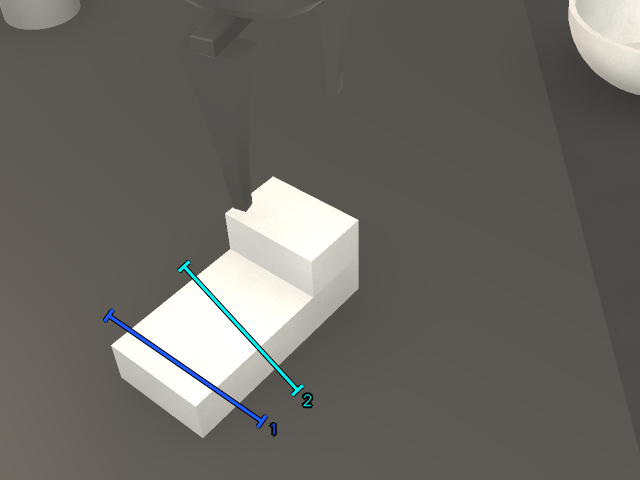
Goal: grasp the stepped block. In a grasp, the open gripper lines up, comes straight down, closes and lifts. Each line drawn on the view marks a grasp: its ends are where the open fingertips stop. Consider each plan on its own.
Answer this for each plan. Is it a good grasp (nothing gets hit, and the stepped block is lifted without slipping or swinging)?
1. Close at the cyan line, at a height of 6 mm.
Yes.
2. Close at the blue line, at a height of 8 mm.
Yes.
